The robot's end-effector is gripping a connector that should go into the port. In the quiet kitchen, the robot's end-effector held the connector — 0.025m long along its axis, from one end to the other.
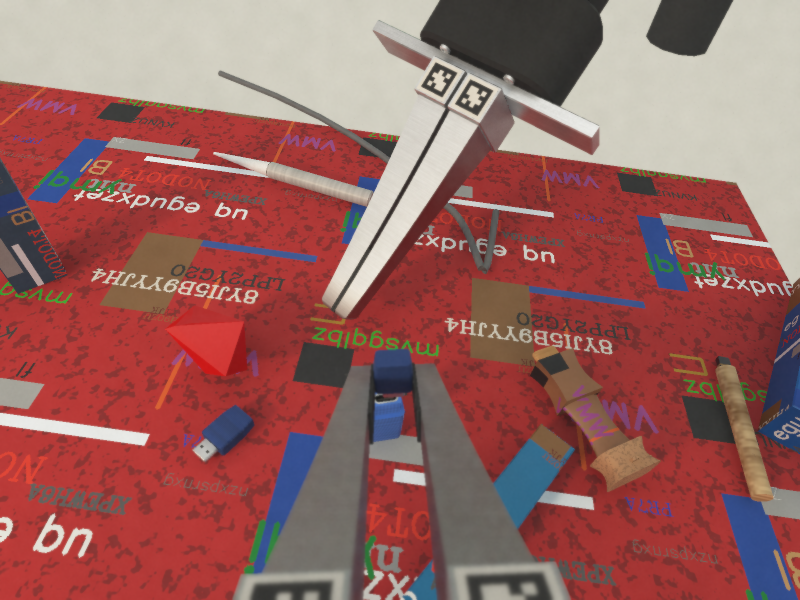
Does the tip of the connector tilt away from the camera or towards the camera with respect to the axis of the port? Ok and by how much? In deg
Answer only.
away, 2 degrees

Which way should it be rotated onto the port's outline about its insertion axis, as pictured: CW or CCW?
CCW

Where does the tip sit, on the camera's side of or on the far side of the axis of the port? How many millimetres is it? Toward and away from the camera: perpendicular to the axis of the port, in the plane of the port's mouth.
camera's side, 9.6 mm

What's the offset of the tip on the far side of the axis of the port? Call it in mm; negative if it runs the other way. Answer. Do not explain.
-9.6

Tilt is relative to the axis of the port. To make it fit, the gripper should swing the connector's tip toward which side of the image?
Left

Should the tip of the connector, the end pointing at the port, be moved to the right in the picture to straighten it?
No
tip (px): (393, 394)
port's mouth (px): (385, 397)
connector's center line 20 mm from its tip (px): (392, 365)
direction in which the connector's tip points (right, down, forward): [0.01, 0.64, 0.77]
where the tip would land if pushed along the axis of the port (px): (390, 419)
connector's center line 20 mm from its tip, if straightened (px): (398, 364)
